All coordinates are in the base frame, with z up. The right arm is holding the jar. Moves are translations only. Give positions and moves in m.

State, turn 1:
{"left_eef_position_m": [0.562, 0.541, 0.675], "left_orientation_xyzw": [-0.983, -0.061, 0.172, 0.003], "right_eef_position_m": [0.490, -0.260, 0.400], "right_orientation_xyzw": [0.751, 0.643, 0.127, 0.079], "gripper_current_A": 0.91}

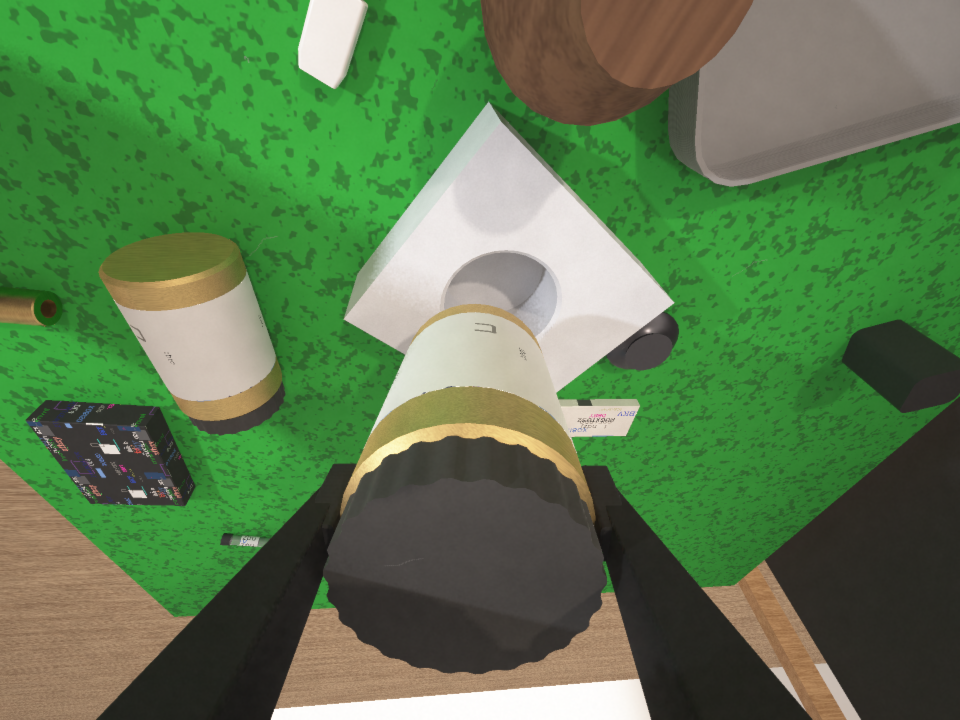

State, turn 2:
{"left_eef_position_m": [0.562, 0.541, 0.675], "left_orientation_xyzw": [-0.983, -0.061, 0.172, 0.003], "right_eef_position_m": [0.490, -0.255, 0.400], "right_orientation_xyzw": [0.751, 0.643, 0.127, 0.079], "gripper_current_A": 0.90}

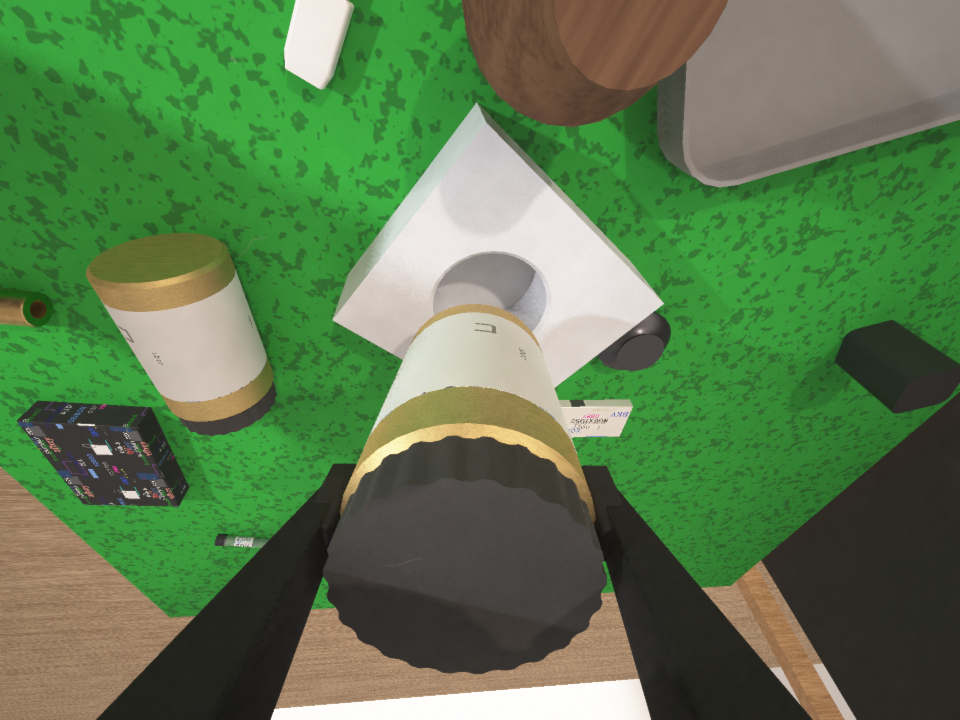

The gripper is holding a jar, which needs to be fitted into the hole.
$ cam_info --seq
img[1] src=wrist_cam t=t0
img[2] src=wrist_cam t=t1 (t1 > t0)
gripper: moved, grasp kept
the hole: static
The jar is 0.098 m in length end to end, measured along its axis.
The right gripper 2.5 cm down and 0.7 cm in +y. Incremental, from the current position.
[0.000, 0.007, -0.025]
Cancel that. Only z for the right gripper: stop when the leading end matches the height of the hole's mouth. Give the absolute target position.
[0.490, -0.255, 0.356]
